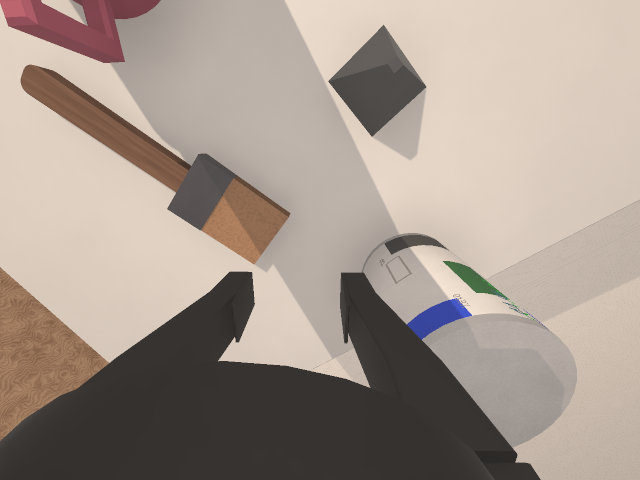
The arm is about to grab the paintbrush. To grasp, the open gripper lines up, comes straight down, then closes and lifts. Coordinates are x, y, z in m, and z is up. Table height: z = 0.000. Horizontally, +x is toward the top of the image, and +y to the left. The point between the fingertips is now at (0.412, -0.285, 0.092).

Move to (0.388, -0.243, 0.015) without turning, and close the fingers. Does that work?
No

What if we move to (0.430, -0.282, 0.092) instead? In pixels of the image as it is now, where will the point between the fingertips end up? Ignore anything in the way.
(290, 250)

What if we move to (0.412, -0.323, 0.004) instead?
(358, 230)

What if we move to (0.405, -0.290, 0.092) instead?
(310, 302)

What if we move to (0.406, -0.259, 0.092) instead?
(240, 300)
